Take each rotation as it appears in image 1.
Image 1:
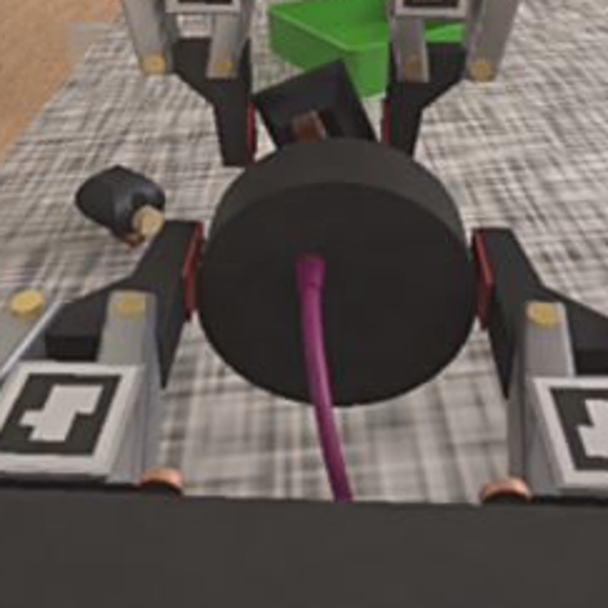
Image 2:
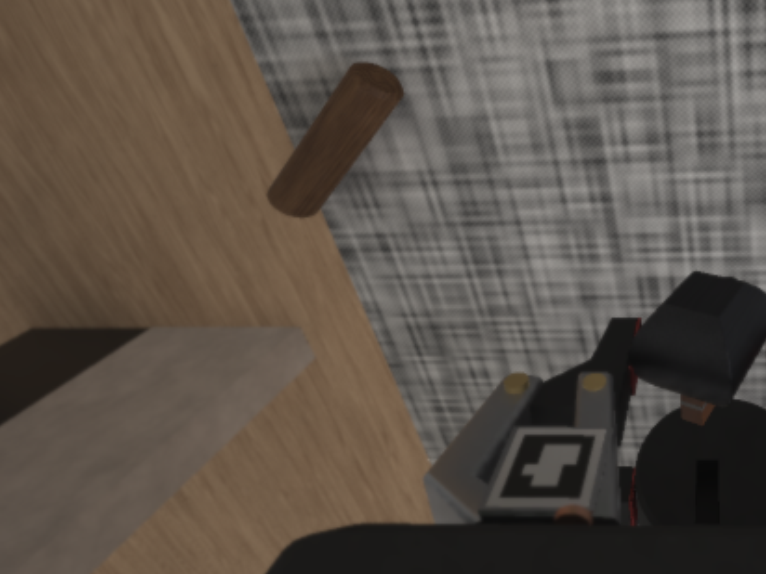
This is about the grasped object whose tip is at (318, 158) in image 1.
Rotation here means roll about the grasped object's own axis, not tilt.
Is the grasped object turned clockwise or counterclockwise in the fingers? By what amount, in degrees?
counterclockwise, 24°
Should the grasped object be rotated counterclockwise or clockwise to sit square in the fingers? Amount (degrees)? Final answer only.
clockwise, 24°
